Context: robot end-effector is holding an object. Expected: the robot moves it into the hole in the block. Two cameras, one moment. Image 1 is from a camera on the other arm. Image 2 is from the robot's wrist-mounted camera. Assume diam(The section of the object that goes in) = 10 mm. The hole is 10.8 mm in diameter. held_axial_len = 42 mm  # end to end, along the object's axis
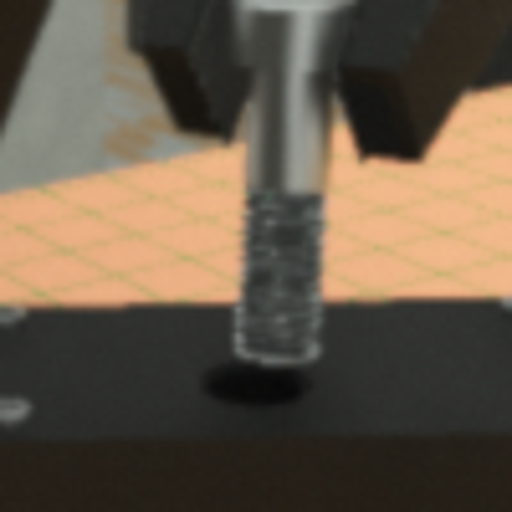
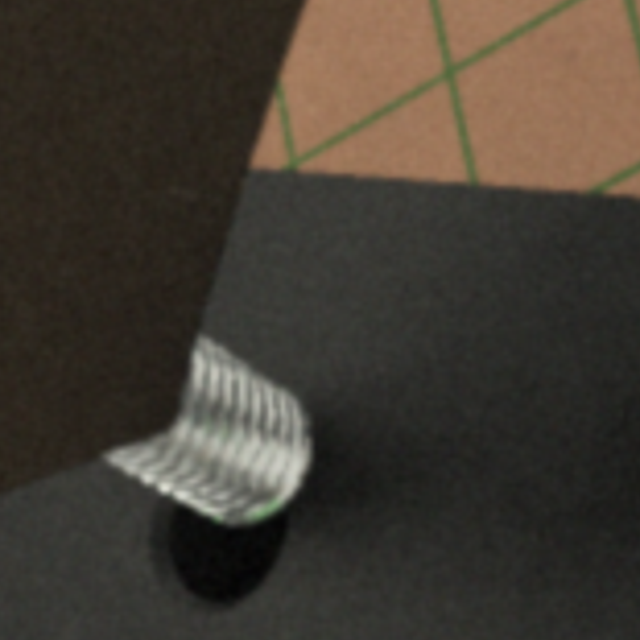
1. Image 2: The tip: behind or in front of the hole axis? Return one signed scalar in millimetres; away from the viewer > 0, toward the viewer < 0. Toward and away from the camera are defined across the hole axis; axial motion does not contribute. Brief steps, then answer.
Image 2: tip at [255, 456], hole at [218, 523]
Image 1: tip at [276, 353], hole at [254, 382]
Let g be the gap along the axis, d the offset away from image 2's camera, and s the offset downward in image 2
s ≈ -5.1 mm
In image 2 it looks -0.9 mm out along the axis: 0.68 g + 0.73 d + 0.02 s = -0.9
In image 1 it looks 2.4 mm across the axis (right is positive): -1.0 d + 0.02 s = 2.4
Solving: g = 1.5 mm, d = -2.5 mm
So: -2.5
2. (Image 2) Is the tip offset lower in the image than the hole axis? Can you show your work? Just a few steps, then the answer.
Tip at [255, 456], hole at [218, 523]
Gap along the axis ≈ 1.5 mm
Pushed straight in, it lands at [269, 462]
Its miss has a component of 74.7 px toward the top of the picture
Scale that way ≈ 14.65 px/mm
Offset = 74.7 / 14.65 = 5.1 mm
So: No
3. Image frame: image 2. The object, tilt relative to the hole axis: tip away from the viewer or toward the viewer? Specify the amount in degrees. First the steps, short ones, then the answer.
If it were straight, the object would be seen about 43° from end-on
It's seen about 41° from end-on
Its tail end leans 43 - 41 = 2° toward the viewer, so its tip points away from the viewer
So: 2° away
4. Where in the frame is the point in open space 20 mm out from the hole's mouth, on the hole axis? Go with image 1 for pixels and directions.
[258, 216]
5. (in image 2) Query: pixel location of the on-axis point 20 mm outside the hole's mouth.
[12, 451]
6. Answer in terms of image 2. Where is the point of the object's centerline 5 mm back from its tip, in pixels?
[212, 431]
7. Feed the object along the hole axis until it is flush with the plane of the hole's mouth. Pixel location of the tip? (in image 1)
[275, 365]
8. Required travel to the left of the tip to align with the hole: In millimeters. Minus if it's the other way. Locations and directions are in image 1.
2.3
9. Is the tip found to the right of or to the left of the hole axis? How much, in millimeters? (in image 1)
2.3 mm right
